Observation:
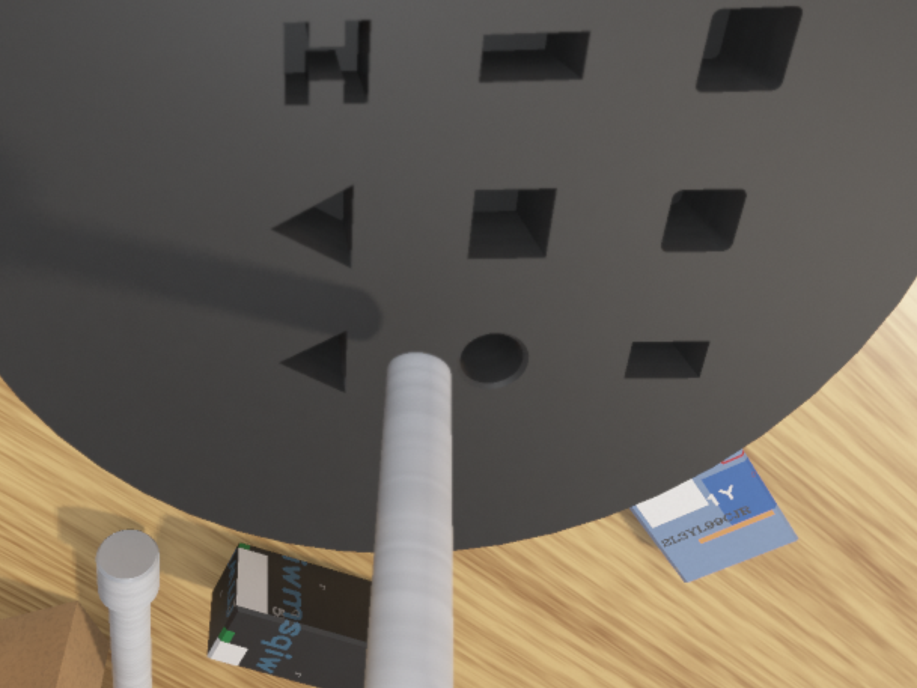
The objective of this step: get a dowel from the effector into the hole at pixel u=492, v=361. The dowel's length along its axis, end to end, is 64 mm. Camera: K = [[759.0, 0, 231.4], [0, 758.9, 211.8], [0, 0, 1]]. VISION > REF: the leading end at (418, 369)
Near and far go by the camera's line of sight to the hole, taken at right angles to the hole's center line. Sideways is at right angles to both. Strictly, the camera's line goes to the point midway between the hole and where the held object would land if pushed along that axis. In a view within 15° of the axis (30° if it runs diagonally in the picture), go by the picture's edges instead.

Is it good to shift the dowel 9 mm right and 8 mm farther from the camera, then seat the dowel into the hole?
No. Tilt the dowel's tail end 14° right and 8° closer to the camera, pivoting on its leading end. Then make that move, and guide it straight in.
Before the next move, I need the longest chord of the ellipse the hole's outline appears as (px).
64 px
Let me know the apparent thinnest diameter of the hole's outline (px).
49 px
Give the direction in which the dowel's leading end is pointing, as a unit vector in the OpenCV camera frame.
[0.21, -0.63, 0.75]
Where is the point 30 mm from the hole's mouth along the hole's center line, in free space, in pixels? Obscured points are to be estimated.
(567, 542)
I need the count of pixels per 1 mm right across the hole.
7.4
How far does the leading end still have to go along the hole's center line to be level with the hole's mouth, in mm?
7 mm
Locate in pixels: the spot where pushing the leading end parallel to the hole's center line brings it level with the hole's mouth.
(410, 338)
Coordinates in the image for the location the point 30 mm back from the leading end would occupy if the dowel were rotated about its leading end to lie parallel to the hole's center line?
(473, 571)
